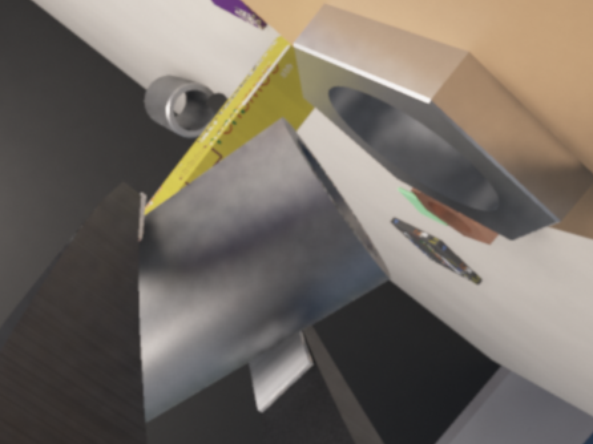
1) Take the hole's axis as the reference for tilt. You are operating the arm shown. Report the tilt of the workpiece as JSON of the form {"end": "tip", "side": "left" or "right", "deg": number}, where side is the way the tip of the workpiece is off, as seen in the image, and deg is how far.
{"end": "tip", "side": "right", "deg": 19}

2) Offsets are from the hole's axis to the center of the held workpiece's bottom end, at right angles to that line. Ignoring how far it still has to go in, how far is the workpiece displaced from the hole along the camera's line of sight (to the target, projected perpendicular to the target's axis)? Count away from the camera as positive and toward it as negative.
-6 mm

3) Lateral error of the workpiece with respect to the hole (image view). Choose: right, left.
Left

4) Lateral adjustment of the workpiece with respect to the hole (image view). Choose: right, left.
Right

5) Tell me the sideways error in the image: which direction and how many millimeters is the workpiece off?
Left, 5 mm

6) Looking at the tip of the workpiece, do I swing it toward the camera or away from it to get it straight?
Away
